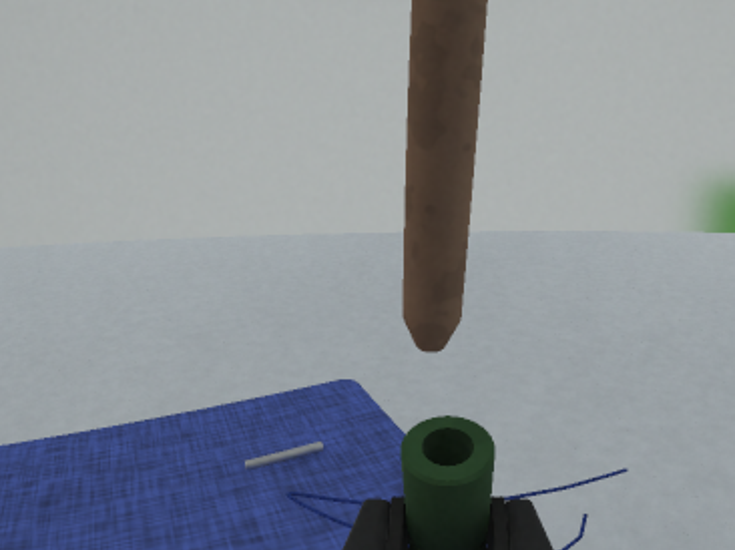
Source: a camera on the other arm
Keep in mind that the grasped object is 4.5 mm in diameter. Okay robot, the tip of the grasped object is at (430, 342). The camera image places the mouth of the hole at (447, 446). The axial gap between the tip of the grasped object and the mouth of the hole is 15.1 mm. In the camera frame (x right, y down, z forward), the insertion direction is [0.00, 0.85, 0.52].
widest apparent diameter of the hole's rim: 52 px
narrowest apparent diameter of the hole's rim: 38 px
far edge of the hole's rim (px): (447, 427)
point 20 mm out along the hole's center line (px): (447, 272)
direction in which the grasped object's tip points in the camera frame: [-0.06, 0.84, 0.54]
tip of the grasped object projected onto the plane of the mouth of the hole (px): (433, 465)
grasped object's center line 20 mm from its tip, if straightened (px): (426, 84)
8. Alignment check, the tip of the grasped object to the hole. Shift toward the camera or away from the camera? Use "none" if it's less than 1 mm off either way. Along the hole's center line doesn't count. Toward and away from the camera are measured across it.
away
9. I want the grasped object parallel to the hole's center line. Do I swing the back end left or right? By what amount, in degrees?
left, 3°
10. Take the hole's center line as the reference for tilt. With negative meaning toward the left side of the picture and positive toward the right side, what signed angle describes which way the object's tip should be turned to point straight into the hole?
+3°
